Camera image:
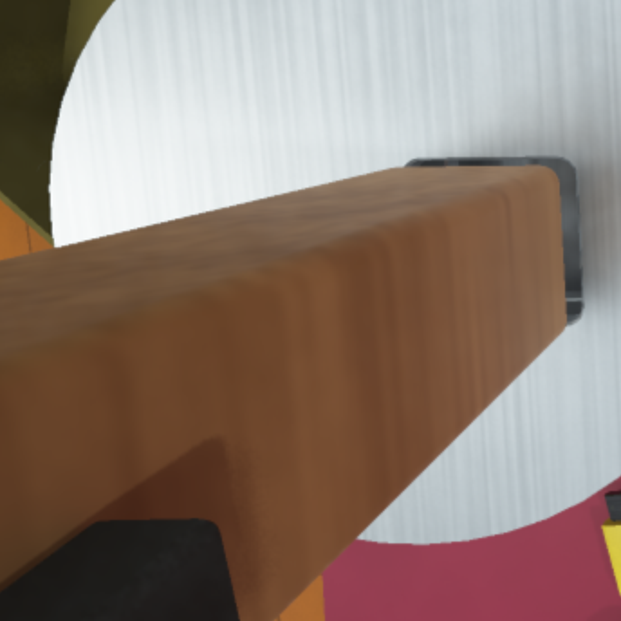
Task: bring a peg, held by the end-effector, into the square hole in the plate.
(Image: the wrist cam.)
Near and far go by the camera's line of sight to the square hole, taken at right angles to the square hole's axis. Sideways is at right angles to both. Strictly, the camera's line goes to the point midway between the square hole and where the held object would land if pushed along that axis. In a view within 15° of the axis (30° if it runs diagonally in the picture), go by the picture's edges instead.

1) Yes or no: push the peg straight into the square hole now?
Yes. It's lined up and straight, so slide it straight in.
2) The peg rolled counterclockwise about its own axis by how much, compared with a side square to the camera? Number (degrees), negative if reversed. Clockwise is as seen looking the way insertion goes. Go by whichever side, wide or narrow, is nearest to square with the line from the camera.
-27
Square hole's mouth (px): (493, 243)
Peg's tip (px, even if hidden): (477, 252)
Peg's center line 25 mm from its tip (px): (391, 298)
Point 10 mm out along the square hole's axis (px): (466, 257)
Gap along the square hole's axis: 6.3 mm
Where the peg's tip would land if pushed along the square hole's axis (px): (493, 243)
